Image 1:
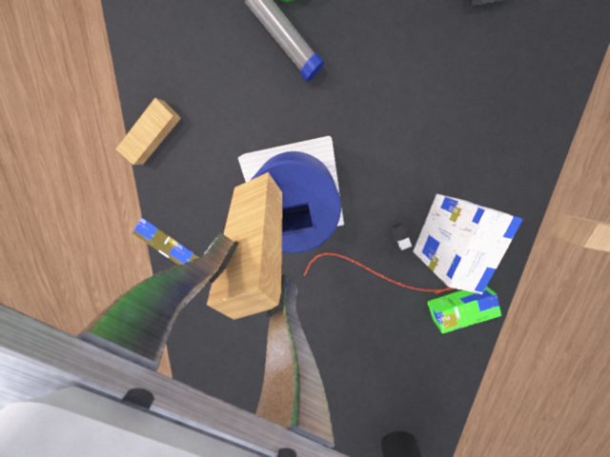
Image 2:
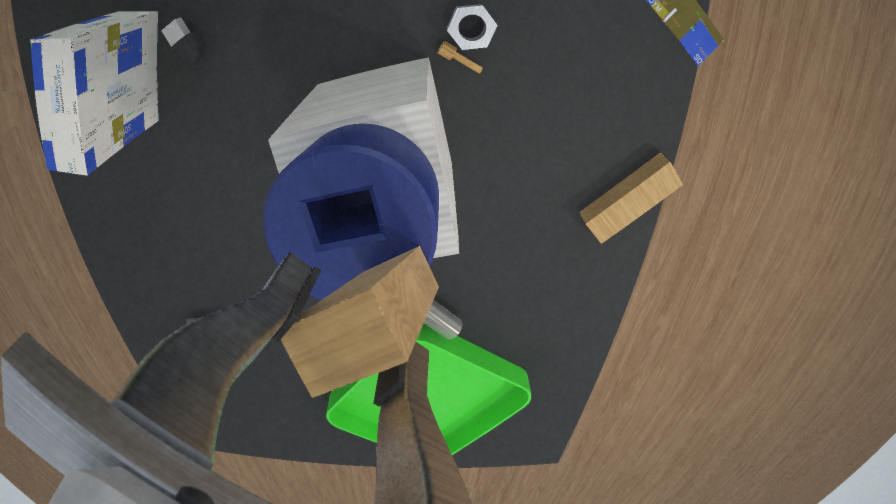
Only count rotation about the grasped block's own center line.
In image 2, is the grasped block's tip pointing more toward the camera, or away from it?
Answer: Away
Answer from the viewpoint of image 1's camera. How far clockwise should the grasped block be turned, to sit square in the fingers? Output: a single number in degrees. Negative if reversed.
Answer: -25
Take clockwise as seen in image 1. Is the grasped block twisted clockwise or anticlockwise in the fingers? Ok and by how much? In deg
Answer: 25° clockwise
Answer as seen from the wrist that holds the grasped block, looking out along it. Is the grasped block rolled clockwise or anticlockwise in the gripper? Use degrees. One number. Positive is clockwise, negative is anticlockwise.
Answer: 25
